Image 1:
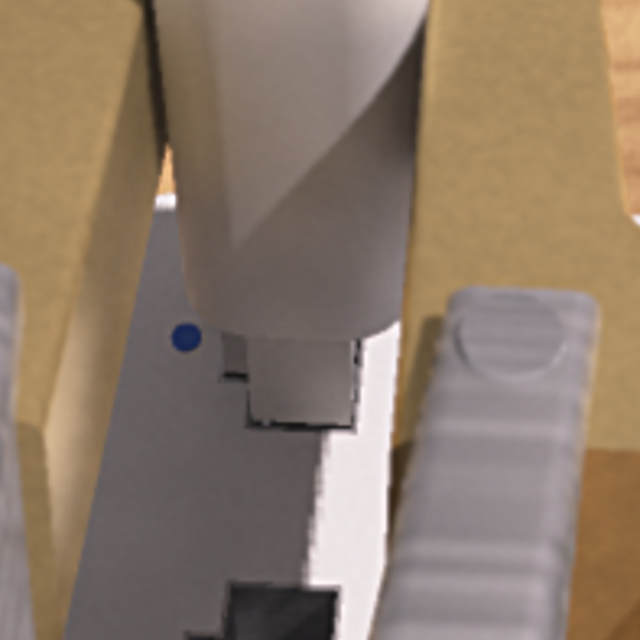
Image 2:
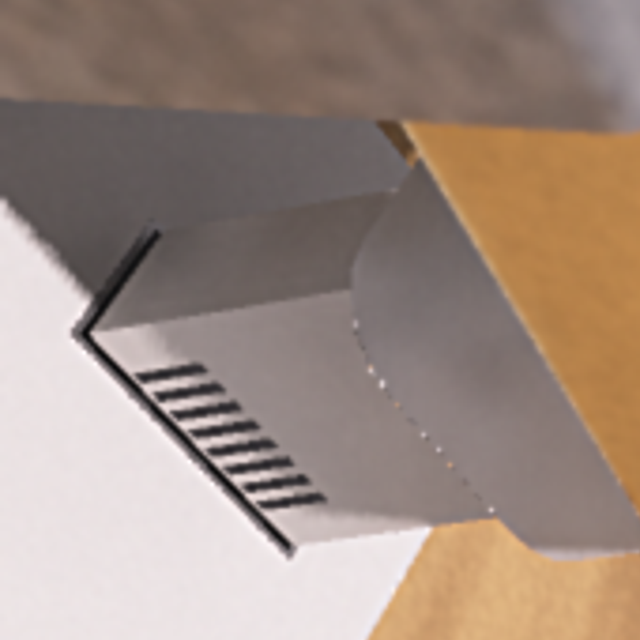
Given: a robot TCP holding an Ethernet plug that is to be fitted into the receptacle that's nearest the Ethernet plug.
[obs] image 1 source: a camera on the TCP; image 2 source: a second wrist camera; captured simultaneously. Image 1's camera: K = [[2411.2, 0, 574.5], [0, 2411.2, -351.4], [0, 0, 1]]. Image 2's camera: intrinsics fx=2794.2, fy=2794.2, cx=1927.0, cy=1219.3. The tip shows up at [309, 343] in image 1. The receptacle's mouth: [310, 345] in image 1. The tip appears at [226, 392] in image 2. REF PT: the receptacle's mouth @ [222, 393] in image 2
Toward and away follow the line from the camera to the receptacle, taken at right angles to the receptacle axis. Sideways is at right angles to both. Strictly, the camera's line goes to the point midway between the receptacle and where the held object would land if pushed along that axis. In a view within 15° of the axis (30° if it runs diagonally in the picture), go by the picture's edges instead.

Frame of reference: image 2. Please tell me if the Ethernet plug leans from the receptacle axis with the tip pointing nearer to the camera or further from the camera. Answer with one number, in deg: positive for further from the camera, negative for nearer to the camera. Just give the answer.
0

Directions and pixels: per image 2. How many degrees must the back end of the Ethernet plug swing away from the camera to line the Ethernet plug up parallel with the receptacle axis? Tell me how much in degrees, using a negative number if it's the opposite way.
0
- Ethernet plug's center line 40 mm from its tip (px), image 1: [300, 7]
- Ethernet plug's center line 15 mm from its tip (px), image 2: [510, 347]
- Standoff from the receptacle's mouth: 0 mm
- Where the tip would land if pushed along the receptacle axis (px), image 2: [223, 393]
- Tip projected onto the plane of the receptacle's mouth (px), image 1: [309, 344]
